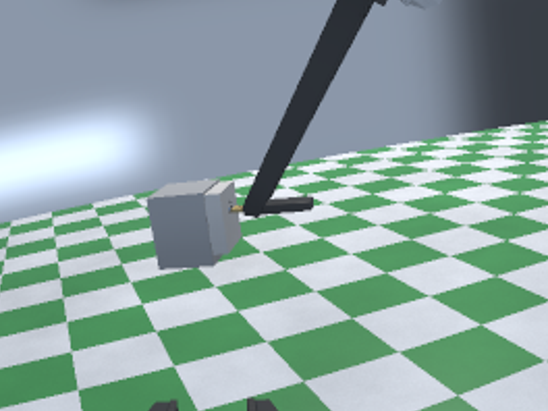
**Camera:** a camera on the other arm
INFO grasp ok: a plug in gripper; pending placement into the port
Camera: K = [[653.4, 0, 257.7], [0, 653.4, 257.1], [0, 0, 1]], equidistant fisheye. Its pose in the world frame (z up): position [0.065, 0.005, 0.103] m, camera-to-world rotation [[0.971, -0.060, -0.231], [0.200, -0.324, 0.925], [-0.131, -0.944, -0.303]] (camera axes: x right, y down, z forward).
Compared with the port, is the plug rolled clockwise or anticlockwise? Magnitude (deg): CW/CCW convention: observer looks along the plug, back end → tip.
Can't tell exactly from this view: somewhere between 44° clockwise and 17° anticlockwise. I'd look again from closer, or from another side.

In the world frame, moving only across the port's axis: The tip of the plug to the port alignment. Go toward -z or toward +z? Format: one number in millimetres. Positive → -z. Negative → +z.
0.0

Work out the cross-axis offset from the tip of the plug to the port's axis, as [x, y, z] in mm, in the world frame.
[0.0, 0.0, 0.0]

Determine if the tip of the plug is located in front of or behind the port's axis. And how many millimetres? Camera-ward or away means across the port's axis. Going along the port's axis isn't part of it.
Can't tell exactly from this view: somewhere between 14.0 mm in front and 3.0 mm behind. A closer look or another angle would help.

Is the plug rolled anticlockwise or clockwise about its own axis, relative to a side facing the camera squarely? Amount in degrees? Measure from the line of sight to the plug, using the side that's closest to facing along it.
Can't tell exactly from this view: probably between 26° clockwise and 35° anticlockwise. A closer look or another angle would help.

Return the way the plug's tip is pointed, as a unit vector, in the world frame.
[-1.00, 0.00, 0.00]
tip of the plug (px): [233, 209]
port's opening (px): [230, 209]
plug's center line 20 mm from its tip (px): [270, 206]
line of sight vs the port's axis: 75°
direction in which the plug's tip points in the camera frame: [-0.97, 0.06, 0.23]
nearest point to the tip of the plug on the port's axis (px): [233, 209]
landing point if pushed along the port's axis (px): [230, 209]
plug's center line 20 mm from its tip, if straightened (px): [270, 206]
